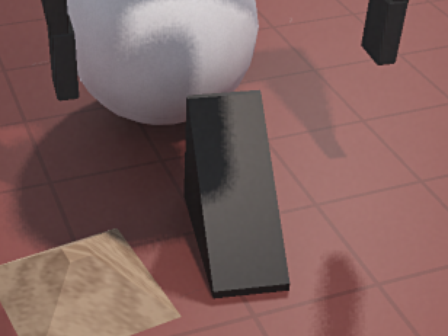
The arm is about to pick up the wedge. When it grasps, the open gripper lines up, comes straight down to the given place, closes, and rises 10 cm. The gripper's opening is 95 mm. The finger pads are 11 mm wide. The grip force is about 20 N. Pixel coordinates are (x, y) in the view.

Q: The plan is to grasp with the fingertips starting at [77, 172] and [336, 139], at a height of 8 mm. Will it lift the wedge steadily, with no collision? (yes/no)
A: no
